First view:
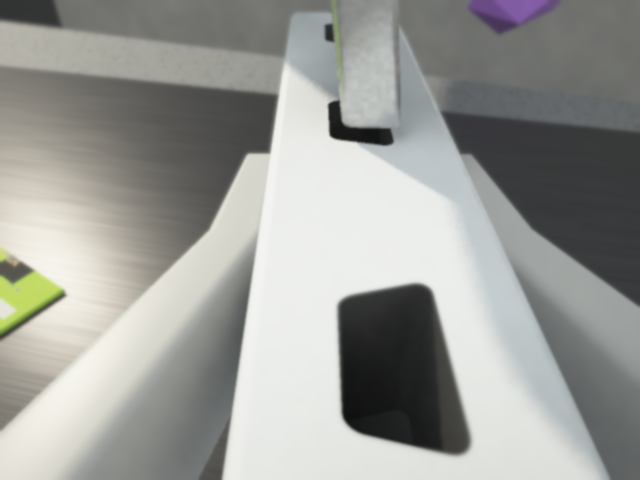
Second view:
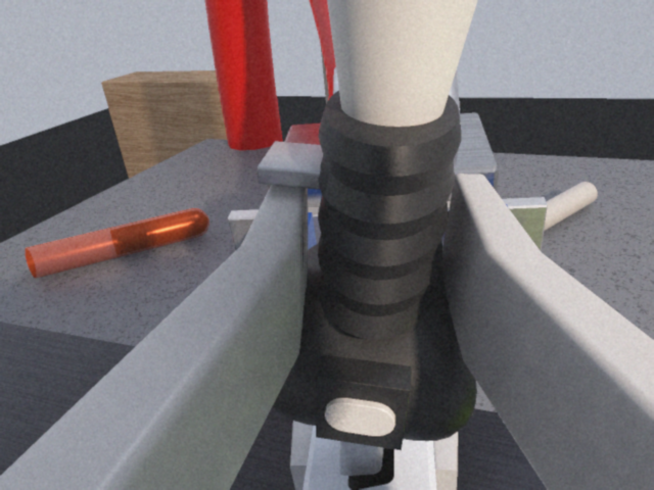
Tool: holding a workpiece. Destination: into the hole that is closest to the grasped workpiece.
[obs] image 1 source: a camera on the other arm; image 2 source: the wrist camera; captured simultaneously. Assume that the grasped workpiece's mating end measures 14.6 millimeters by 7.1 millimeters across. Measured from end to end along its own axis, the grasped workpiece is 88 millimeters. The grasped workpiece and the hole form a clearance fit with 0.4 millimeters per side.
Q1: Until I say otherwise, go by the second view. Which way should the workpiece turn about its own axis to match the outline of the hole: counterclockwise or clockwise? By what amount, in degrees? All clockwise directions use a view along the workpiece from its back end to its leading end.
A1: Counterclockwise, 4 deg
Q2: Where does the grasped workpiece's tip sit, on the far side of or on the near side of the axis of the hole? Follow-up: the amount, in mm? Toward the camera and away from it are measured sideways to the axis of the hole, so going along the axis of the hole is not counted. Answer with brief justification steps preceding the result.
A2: The second view: leading end at (363, 444), hole at (372, 452)
The first view: leading end at (370, 107), hole at (358, 119)
Let g be the gap along the axis, d the offset away from the second view's camera, and s the offset to the right in the second view
s ≈ -1.4 mm
In the second view it looks 1.5 mm out along the axis: 0.62 g + 0.79 d + 0.01 s = 1.5
In the first view it looks 1.5 mm out along the axis: 0.91 g - 0.4 d - 0.08 s = 1.5
Solving: g = 1.8 mm, d = 0.5 mm
So: Far side, 0.5 mm
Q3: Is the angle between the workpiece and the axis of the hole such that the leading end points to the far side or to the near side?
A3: Far side
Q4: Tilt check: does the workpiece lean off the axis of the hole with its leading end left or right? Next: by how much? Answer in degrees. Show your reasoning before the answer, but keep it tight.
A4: Leading end at (363, 444)
50 mm back along its center line: (384, 198)
If it were straight, that would be at (338, 192)
The difference has a component of 44.8 px right
At about 7.64 px/mm, that's 44.8 / 7.64 = 5.9 mm
Its back end leans asin(5.9 / 50) = 7° that way, so its leading end points left
So: Left, 7 deg
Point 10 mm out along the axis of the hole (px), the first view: (362, 40)
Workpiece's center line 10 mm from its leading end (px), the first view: (365, 26)
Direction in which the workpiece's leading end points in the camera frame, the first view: [0.12, 0.80, 0.58]
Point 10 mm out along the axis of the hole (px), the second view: (368, 414)
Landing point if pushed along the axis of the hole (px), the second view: (364, 450)
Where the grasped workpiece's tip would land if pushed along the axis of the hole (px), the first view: (369, 120)
